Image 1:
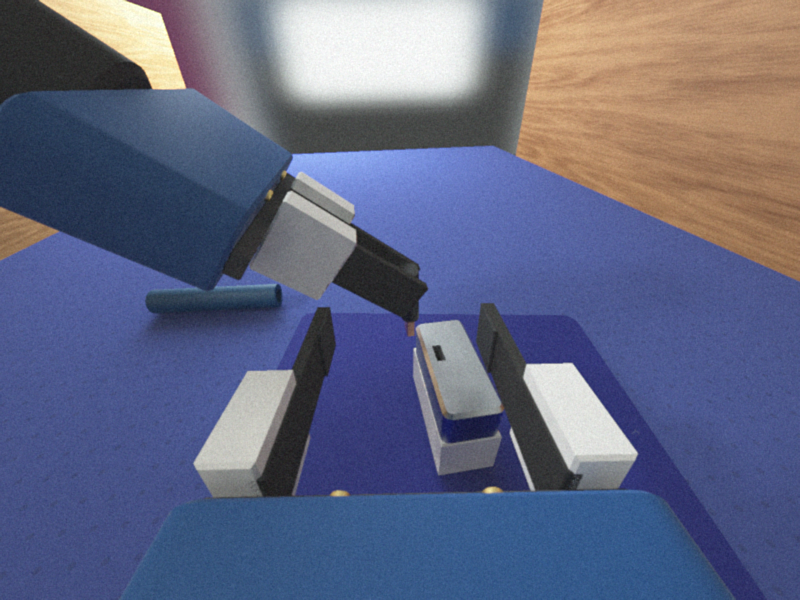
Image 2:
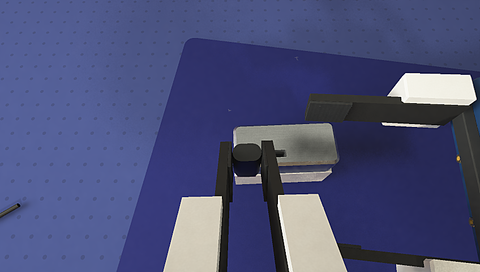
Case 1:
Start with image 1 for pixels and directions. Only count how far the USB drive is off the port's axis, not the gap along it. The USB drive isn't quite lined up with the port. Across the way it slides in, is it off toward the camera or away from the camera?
away
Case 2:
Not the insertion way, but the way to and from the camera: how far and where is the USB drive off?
17.5 mm too far from the camera
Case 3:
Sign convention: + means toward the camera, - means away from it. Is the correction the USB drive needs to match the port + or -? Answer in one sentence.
The correction is +.
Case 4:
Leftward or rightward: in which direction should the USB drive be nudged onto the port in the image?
Rightward
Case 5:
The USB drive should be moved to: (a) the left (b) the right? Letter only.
b
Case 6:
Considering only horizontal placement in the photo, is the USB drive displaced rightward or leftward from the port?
It's displaced leftward.
